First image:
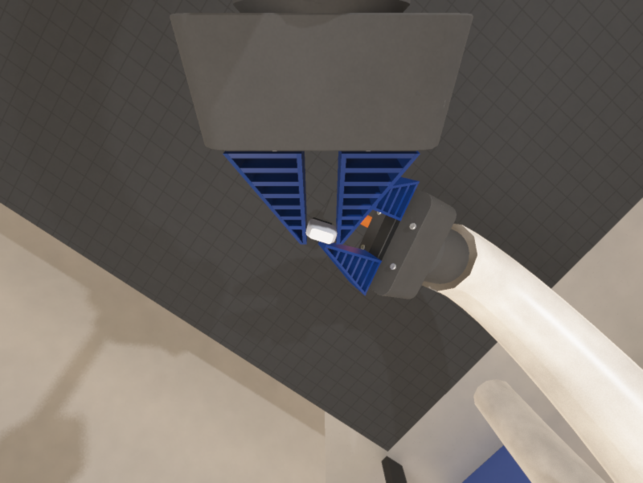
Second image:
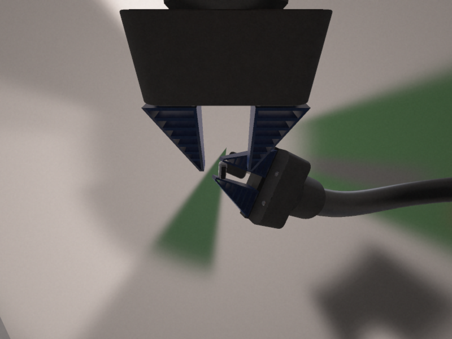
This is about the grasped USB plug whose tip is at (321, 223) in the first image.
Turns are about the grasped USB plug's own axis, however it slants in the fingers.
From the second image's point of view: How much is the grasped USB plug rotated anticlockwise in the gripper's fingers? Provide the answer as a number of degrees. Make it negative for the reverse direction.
18

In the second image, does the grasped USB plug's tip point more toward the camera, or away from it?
toward
